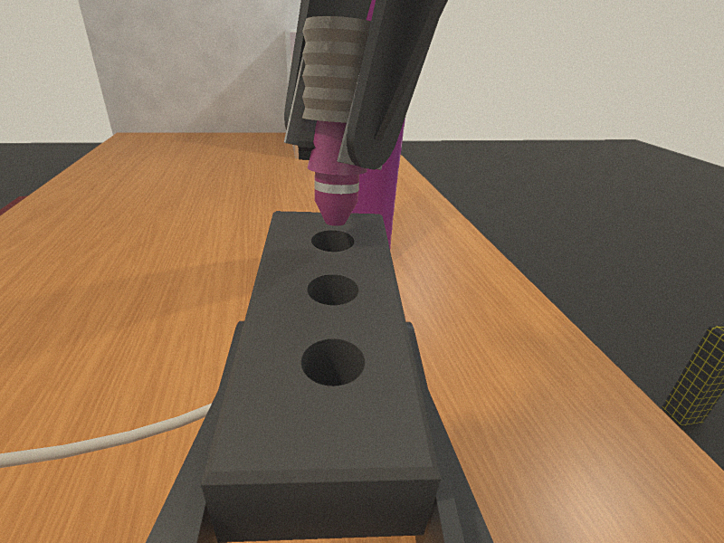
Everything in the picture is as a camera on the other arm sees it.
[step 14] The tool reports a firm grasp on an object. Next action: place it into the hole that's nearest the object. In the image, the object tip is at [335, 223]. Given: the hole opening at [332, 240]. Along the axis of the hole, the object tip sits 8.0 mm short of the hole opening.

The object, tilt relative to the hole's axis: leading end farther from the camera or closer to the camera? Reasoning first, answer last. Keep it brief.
If it were straight, the object would be seen about 62° from end-on
It's seen about 73° from end-on
Its tail end leans 73 - 62 = 11° farther from the camera, so its leading end points closer to the camera
Answer: closer
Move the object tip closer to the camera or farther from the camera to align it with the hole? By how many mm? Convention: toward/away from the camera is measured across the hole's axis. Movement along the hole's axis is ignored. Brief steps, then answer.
Leading end at [335, 223], hole at [332, 240]
Gap along the axis ≈ 8.0 mm
Pushed straight in, it lands at [334, 245]
Its miss has a component of 4.7 px closer to the camera
Scale that way ≈ 1.56 px/mm
Offset = 4.7 / 1.56 = 3.0 mm
Answer: farther, 3.0 mm
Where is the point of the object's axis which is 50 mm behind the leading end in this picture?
[342, 39]
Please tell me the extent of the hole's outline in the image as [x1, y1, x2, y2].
[311, 230, 354, 251]
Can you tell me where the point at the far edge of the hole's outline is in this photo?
[333, 230]
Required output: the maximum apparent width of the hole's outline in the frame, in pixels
43 px
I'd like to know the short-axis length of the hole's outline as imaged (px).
21 px
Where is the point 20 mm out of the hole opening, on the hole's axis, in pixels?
[334, 182]
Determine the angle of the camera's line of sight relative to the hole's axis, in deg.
60 degrees
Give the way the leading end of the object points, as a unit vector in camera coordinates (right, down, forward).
[-0.06, 0.92, 0.40]
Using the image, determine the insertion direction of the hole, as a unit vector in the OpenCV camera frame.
[-0.06, 0.83, 0.56]
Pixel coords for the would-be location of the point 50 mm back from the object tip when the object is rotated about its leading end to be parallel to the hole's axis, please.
[340, 39]
